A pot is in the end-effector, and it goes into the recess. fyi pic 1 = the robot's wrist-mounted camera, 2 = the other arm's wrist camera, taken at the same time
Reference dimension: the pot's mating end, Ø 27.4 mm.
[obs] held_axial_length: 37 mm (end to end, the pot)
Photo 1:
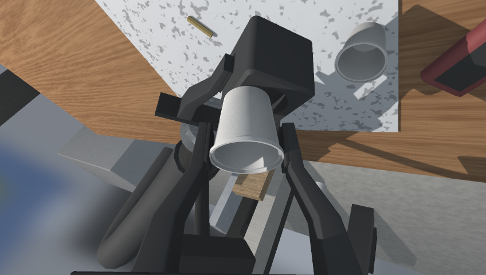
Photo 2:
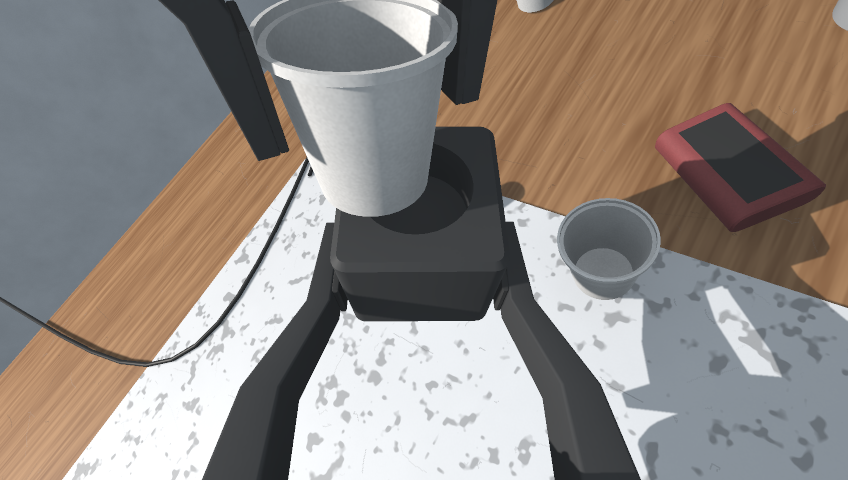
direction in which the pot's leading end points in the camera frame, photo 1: [0.01, -0.85, 0.53]
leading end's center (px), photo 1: (246, 102)
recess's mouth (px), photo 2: (415, 184)
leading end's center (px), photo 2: (374, 177)

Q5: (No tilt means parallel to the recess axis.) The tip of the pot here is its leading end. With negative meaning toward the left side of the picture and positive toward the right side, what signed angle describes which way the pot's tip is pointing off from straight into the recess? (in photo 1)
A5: -4°
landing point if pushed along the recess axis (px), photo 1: (247, 98)

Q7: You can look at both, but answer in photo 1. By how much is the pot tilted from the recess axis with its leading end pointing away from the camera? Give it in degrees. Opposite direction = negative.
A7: 9

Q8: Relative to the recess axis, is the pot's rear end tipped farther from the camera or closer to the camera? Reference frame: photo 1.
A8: closer
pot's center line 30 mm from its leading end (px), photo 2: (359, 62)
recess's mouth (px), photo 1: (262, 102)
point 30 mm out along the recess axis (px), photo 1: (260, 148)

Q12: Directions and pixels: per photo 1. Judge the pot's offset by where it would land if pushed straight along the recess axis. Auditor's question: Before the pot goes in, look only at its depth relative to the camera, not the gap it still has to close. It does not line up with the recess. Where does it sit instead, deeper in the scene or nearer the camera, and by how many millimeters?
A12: Nearer the camera, 4.3 mm

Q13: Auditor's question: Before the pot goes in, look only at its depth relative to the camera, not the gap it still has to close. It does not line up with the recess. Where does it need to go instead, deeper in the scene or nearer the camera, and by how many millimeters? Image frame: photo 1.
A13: Deeper in the scene, 4.3 mm
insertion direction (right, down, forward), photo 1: [0.08, -0.92, 0.39]
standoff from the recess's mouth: 3.2 mm
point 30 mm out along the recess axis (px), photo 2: (413, 90)
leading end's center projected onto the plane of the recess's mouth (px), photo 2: (376, 185)
